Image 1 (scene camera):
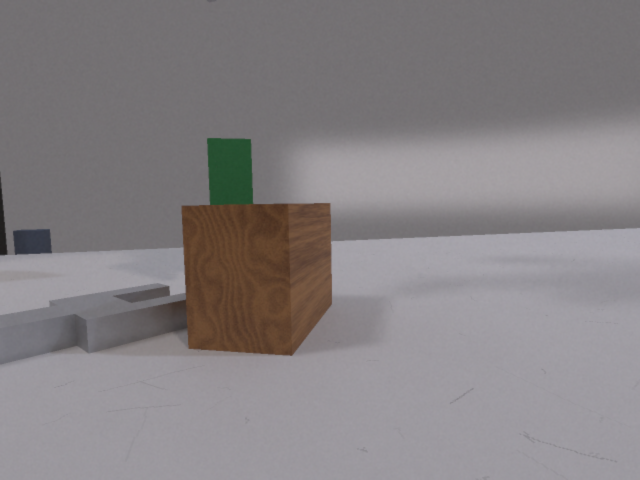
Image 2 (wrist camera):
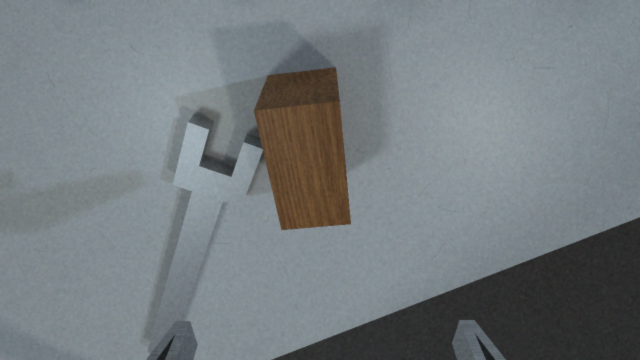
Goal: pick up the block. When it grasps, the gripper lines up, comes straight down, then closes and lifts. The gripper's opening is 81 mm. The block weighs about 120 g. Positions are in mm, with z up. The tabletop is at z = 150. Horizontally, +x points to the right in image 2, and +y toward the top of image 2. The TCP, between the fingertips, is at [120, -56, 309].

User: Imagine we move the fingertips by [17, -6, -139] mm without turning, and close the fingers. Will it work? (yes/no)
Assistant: no
